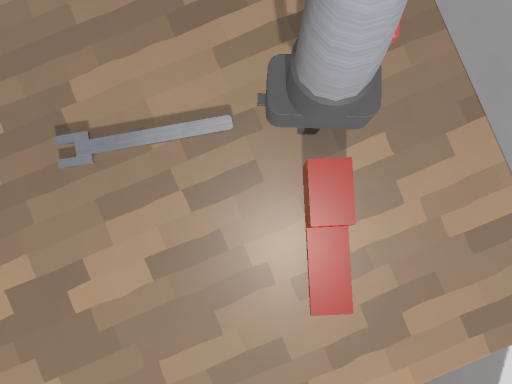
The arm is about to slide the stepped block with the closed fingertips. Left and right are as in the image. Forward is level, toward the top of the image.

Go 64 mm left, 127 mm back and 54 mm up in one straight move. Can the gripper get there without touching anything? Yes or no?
No
